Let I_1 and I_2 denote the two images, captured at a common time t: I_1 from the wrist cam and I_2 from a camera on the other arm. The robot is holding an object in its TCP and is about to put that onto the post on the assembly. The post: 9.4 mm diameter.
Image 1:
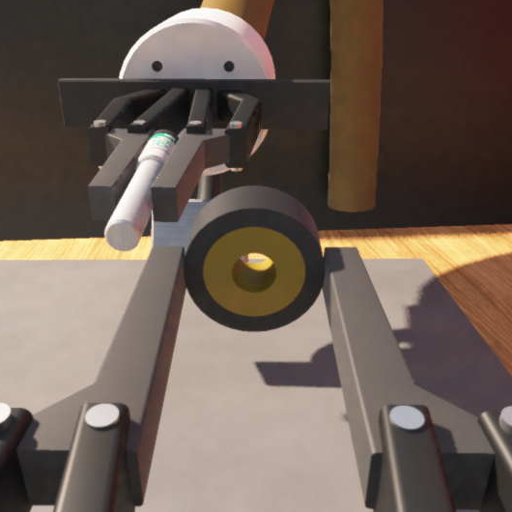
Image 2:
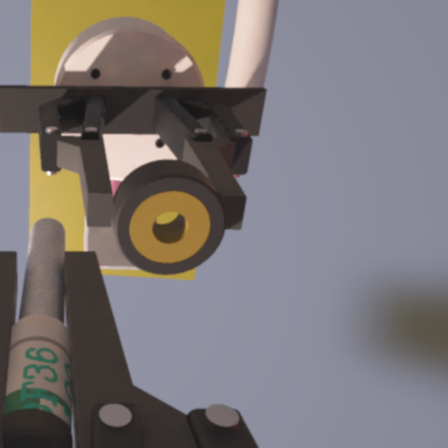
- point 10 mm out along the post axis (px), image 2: (49,217)
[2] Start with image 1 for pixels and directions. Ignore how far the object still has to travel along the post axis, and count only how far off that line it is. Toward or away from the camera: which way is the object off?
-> Toward the camera
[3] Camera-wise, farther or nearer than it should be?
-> Nearer
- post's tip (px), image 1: (121,236)
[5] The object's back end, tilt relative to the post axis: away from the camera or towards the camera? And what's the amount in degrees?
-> 0°
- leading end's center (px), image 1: (254,245)
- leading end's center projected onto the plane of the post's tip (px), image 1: (254,230)
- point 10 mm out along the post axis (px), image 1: (113,254)
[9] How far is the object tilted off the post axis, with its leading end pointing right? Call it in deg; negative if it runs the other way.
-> 0
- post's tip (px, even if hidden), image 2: (48,232)
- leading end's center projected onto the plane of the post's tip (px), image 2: (175,241)
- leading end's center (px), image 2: (170,228)
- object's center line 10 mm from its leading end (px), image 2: (165,214)
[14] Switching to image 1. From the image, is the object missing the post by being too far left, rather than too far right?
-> No
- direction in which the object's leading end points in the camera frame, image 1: [0.02, -0.46, 0.89]
